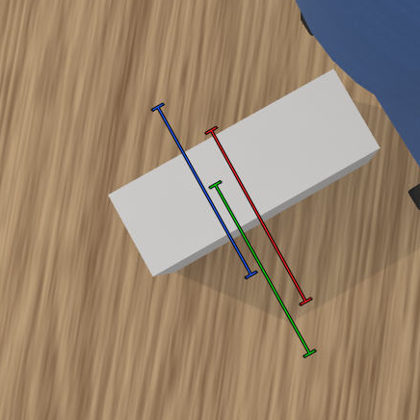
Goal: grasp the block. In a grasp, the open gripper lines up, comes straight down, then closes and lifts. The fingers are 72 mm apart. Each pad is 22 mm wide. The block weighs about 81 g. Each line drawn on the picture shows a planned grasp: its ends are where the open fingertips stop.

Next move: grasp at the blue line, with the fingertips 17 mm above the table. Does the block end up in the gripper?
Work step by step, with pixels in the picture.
Open fingertips: (157, 107) and (251, 274)
Way in: clear.
The fingers overlap it by 14 mm from their tips.
Width at the pads: 32 mm
Once gripped, the pads press on it head-on.
Weight: about 81 g
Center of mass: (248, 177), 16 mm horizontally from the middle of where it's gripped
The pads can hold that.
Answer: Yes.
